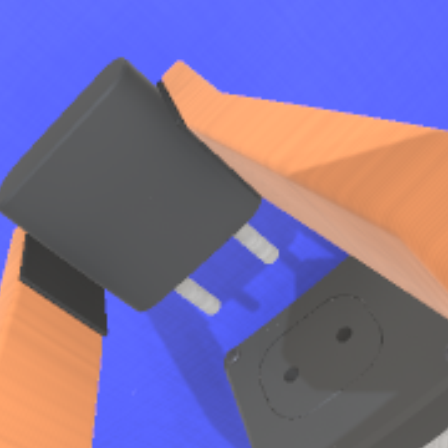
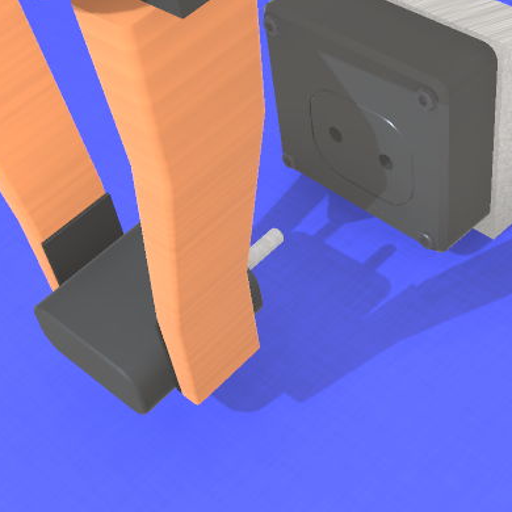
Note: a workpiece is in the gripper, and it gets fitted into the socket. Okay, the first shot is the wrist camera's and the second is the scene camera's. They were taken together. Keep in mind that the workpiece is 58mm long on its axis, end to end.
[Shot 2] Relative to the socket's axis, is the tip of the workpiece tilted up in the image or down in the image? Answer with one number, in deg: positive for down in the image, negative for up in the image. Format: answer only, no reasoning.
-4
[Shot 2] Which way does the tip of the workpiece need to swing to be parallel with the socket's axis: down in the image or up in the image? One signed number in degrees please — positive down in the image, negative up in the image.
4
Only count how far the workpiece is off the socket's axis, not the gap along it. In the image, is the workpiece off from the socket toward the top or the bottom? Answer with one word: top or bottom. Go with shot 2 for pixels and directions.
top
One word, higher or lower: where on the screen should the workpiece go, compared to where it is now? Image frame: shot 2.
lower
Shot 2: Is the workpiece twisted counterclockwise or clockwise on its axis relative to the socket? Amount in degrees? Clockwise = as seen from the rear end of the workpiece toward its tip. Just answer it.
0°
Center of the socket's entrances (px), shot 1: [317, 355]
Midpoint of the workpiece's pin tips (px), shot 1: [243, 283]
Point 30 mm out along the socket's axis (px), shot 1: [259, 304]
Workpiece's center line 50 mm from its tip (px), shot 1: [86, 157]
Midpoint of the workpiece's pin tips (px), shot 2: [252, 218]
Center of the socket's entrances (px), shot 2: [360, 148]
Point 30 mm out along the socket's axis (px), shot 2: [283, 205]
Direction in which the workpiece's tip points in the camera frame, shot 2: [0.69, -0.60, 0.41]
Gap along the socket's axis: 39.7 mm
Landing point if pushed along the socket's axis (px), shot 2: [355, 142]
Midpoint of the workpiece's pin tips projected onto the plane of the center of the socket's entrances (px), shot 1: [324, 354]
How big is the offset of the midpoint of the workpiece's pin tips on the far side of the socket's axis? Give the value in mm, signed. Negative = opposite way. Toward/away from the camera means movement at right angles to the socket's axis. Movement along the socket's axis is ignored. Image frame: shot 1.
-1.6
